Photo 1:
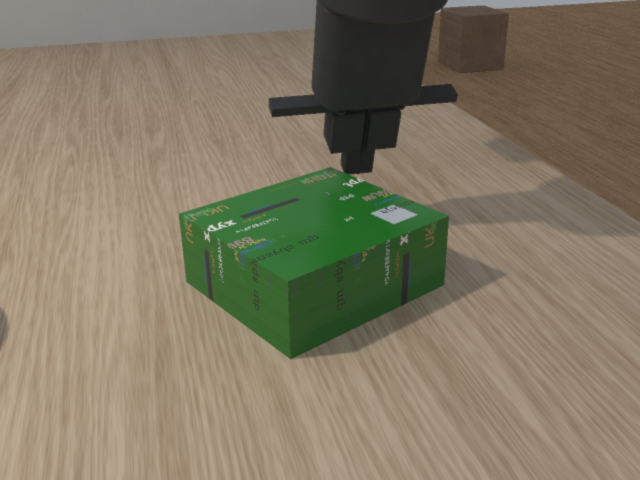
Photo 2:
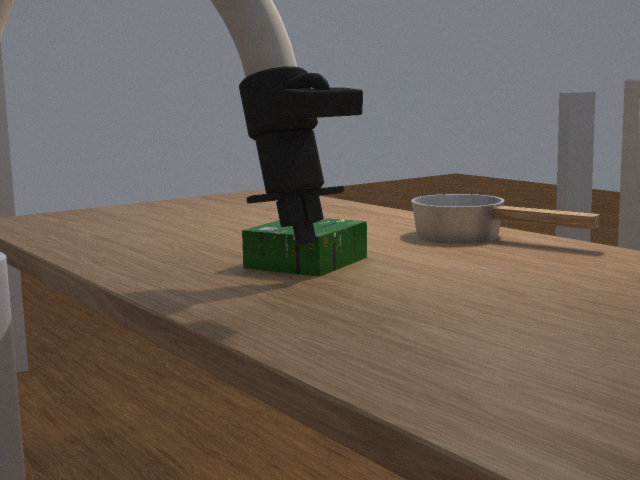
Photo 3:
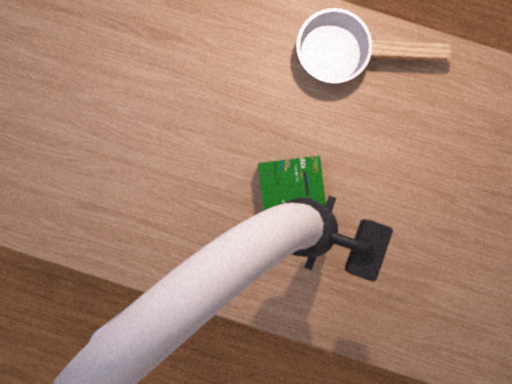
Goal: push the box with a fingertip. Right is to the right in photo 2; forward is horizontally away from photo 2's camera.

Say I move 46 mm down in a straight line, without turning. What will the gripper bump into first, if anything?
The box
